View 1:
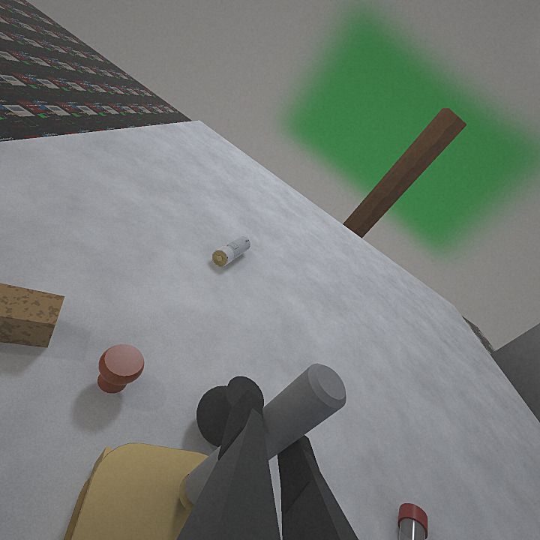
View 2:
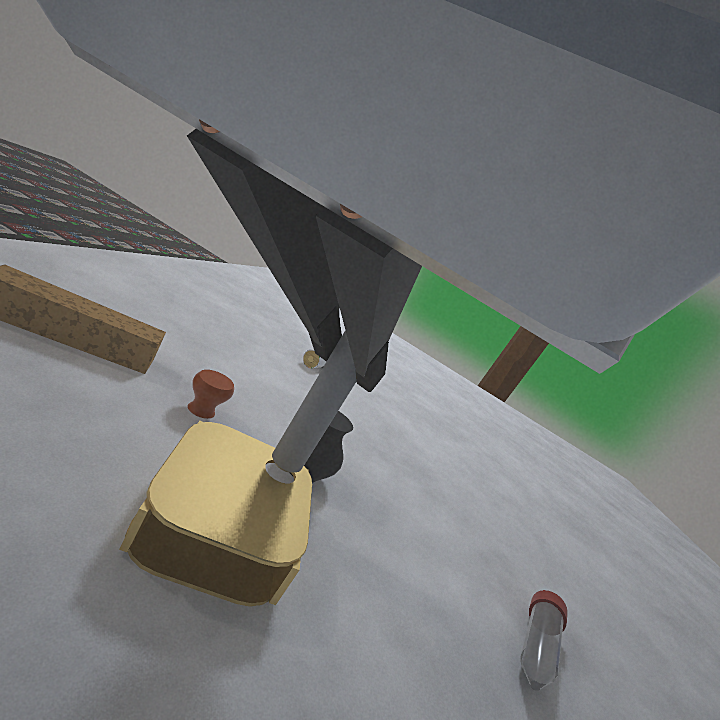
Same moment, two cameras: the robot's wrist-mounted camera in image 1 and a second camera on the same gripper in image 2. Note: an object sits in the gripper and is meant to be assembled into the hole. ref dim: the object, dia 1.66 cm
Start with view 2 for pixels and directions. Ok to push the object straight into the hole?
Yes. It's lined up and straight, so guide it straight in.
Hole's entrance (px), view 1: [194, 491]
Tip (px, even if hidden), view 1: [199, 487]
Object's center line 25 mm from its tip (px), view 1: [223, 468]
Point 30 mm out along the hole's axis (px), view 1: [223, 468]
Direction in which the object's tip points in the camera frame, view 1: [-0.56, 0.69, 0.47]
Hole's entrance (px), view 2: [280, 471]
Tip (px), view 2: [285, 463]
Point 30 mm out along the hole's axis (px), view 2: [309, 424]
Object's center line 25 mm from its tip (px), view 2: [309, 424]
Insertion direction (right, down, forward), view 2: [-0.51, 0.82, 0.26]
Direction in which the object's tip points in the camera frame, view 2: [-0.51, 0.82, 0.26]
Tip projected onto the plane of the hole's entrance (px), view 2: [280, 471]
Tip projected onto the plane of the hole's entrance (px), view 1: [195, 491]

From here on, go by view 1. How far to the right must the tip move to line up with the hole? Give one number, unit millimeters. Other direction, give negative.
0

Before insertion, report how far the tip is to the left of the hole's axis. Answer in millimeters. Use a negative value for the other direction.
0
